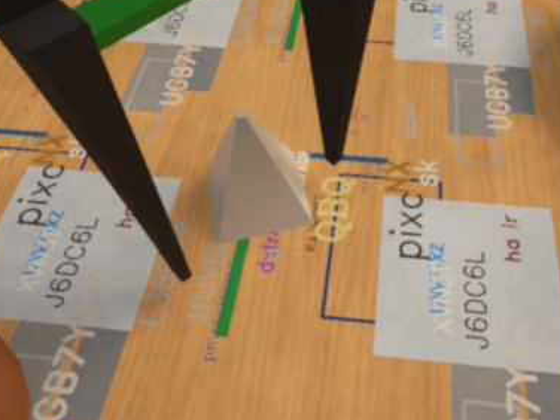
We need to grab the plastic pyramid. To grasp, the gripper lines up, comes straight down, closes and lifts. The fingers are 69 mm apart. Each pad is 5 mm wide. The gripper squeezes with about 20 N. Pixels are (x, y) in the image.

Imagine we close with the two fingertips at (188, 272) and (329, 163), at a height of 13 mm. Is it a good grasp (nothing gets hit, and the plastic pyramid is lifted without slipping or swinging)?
No.
